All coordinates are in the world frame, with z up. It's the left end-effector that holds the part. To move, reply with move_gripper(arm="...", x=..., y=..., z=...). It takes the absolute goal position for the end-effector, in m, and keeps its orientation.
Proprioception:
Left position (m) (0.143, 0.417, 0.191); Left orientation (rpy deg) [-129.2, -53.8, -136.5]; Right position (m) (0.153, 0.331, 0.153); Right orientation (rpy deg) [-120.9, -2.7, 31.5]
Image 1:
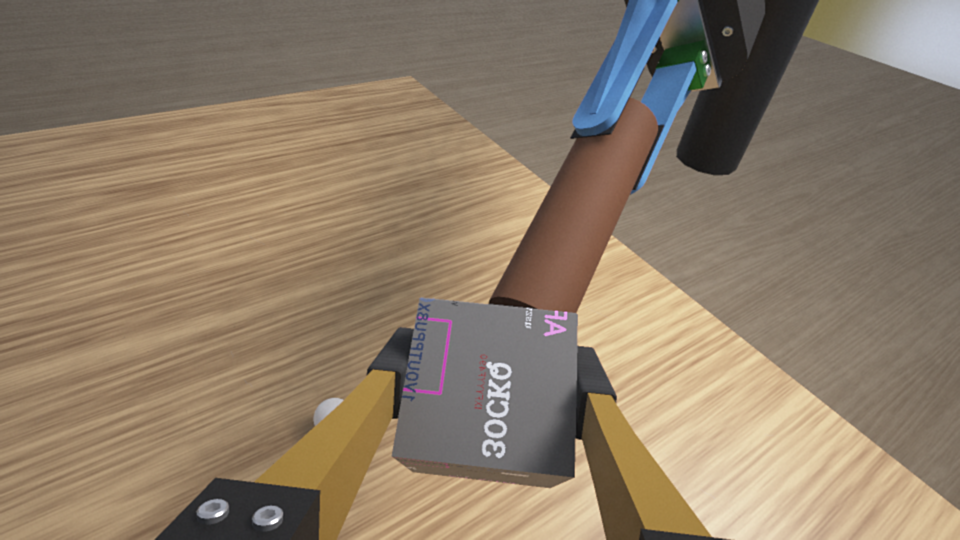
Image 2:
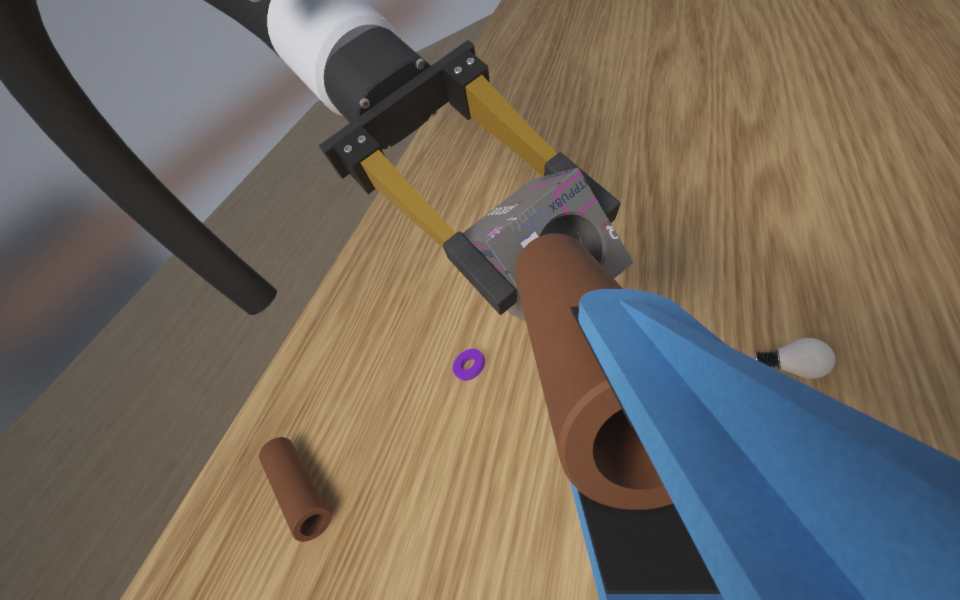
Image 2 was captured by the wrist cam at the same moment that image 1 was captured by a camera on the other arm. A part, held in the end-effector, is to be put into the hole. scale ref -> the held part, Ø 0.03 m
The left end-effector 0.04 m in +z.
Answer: move_gripper(arm="left", x=0.143, y=0.417, z=0.231)
